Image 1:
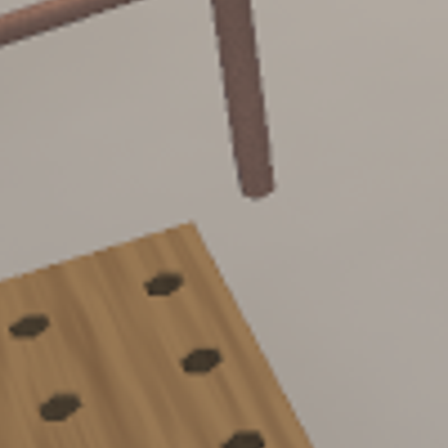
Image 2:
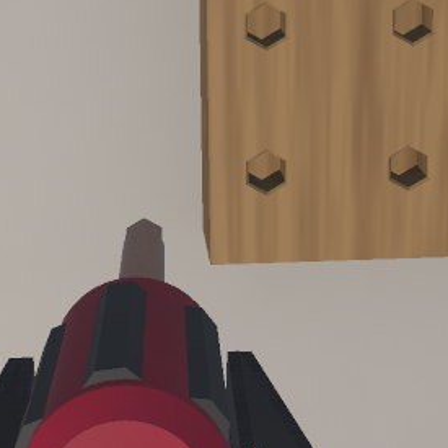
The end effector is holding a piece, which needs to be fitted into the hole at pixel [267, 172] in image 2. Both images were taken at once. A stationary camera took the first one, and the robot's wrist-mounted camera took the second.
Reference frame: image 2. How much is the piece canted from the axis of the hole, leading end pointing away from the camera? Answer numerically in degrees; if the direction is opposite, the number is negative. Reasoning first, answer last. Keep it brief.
Leading end at (144, 236)
50 mm back along its center line: (139, 307)
If it were straight, that would be at (151, 332)
The difference has a component of 26.9 px closer to the camera
At about 5.43 px/mm, that's 26.9 / 5.43 = 5.0 mm
Its tail end leans asin(5.0 / 50) = 6° that way, so its leading end points farther from the camera
Answer: 6
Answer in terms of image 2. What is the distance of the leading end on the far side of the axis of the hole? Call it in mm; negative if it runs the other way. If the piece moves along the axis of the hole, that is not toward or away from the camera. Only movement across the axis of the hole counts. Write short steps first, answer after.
Image 2: leading end at (144, 236), hole at (267, 172)
Image 1: leading end at (257, 189), hole at (163, 283)
Let g be the gap along the axis, d the offset away from image 2's camera, and s the offset to the right in image 2
s ≈ -28.8 mm
In image 2 it looks 2.4 mm out along the axis: 0.3 g + 0.94 d + 0.17 s = 2.4
In image 1 it looks 15.6 mm out along the axis: 0.83 g + 0.53 d - 0.18 s = 15.6
Solving: g = 9.5 mm, d = 4.7 mm
Answer: 4.7
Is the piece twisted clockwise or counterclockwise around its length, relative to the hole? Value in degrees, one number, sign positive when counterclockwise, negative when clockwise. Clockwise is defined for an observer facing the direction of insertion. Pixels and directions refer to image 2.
0
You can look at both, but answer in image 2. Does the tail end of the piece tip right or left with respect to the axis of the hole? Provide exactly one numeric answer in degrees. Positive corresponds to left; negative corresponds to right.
1
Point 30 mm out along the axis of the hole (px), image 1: (136, 171)
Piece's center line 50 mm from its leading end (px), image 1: (231, 6)
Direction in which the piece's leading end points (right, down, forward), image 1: [0.05, 0.80, 0.60]
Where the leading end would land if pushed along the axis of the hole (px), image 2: (143, 222)
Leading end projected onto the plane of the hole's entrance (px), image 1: (264, 224)
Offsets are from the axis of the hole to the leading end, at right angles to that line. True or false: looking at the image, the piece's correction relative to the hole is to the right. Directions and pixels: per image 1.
False
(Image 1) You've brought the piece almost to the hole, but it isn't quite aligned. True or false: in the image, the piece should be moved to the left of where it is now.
True
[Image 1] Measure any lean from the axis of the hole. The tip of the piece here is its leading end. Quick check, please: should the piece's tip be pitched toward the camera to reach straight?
Yes
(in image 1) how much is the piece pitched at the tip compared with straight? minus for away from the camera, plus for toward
-5°
